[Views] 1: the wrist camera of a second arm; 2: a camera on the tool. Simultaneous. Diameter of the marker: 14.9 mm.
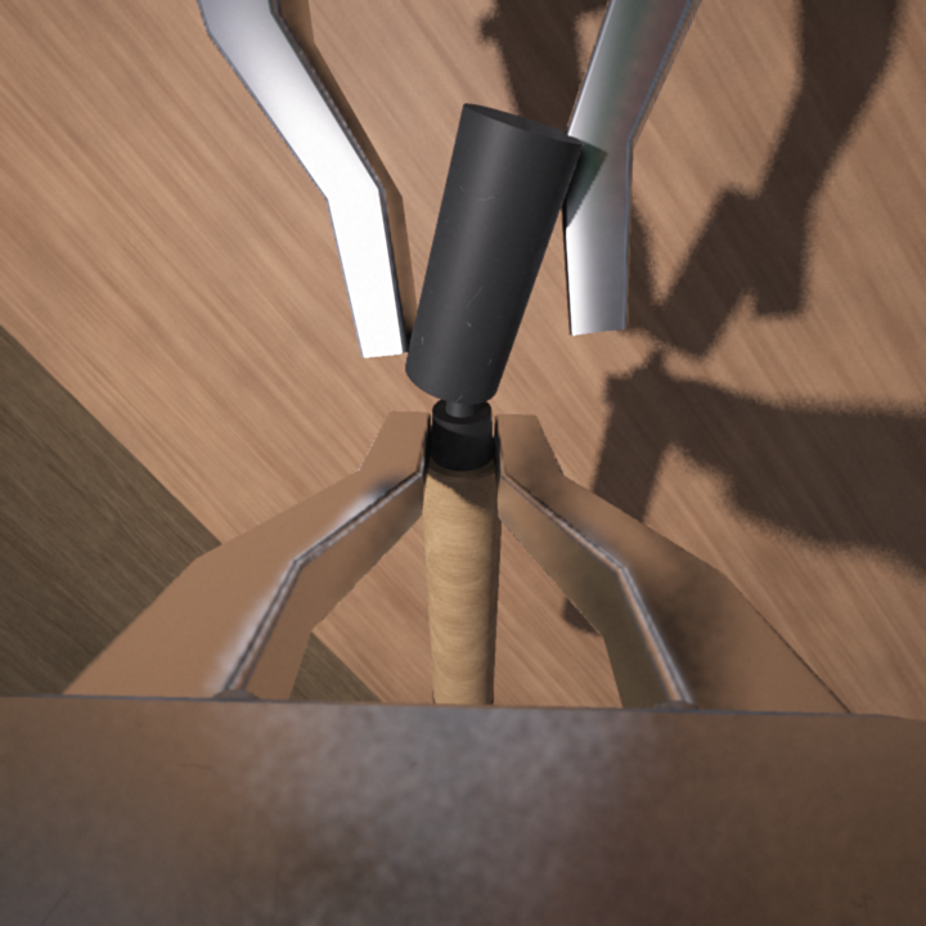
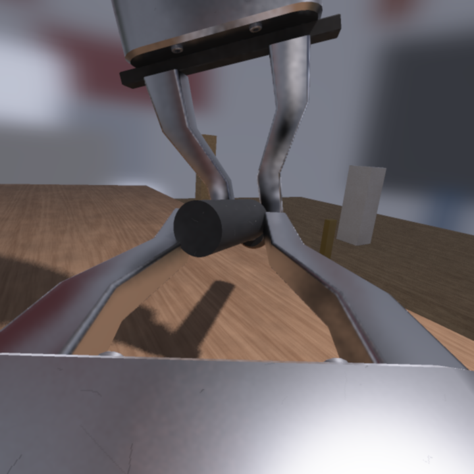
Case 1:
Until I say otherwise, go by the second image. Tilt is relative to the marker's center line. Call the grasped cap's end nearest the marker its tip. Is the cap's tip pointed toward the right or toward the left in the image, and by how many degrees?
Toward the right, 15°
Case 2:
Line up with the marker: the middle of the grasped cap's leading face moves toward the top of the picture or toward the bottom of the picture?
Down
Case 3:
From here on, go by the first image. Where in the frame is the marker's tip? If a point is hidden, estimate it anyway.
[461, 376]
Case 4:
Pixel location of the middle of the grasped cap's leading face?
[451, 377]
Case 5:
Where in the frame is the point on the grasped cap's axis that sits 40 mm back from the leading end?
[513, 160]
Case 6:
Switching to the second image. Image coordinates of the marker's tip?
[248, 236]
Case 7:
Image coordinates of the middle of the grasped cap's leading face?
[249, 219]
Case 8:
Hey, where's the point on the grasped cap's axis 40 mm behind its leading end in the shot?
[204, 227]
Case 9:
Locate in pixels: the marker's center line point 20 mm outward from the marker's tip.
[242, 242]
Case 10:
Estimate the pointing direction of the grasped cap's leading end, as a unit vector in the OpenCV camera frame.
[0.42, -0.13, 0.90]
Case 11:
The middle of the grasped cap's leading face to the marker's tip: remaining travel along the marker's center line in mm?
3.9 mm
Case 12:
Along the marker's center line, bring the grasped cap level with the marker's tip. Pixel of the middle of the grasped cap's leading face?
[250, 218]
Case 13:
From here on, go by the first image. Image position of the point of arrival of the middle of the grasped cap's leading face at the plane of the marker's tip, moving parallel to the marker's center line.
[451, 395]
